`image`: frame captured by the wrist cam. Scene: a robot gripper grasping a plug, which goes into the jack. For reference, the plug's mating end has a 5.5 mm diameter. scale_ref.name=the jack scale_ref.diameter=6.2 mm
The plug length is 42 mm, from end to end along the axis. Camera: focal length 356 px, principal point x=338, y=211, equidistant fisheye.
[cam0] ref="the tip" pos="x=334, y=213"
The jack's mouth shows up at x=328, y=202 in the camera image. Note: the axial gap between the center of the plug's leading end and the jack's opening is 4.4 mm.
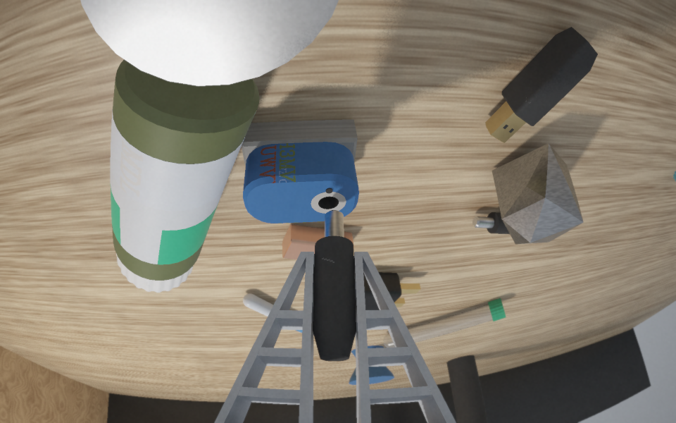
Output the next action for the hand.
Swing the plug's tail end 5 deg to the right, pivoting on its tip. Move the plug 0.13 cm to the left. Then push it straight in.
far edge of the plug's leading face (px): x=334, y=217
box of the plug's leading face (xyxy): [327, 209, 340, 217]
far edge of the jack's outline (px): x=329, y=209
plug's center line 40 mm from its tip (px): x=334, y=349
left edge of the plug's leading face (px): x=327, y=214
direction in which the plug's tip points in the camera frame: [-0.01, -0.81, 0.59]
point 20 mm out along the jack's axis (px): x=334, y=261
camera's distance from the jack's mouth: 10.7 cm
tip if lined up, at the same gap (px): x=329, y=214
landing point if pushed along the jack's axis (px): x=332, y=202
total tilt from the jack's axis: 5 deg
